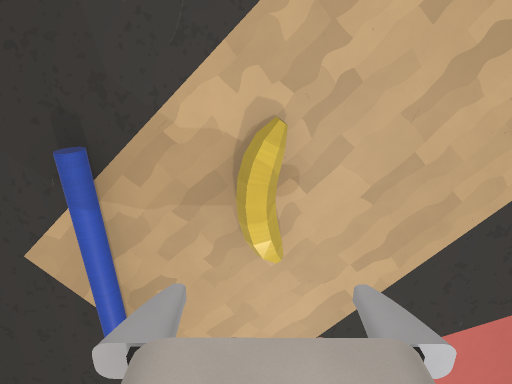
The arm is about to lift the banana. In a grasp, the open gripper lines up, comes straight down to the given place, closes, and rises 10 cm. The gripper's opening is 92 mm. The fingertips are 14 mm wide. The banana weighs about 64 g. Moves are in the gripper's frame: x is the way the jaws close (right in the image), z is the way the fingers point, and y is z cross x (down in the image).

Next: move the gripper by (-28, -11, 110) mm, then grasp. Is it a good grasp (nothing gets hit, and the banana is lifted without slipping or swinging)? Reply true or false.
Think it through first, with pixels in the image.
Open fingertips: (176, 198) and (285, 199)
Their height above the table: 8 mm
Way in: clear.
The fingers overlap it by 20 mm from their tips.
Width at the pads: 32 mm
Once gripped, the pads press on it about 5° from head-on.
Weight: about 64 g
Center of mass: (261, 199), 4 mm horizontally from the middle of where it's gripped
The pads can hold that.
Answer: true

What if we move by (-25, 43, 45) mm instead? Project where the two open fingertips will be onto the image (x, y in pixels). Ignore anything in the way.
(167, 301) and (295, 302)

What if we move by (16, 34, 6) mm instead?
(218, 333) and (371, 333)
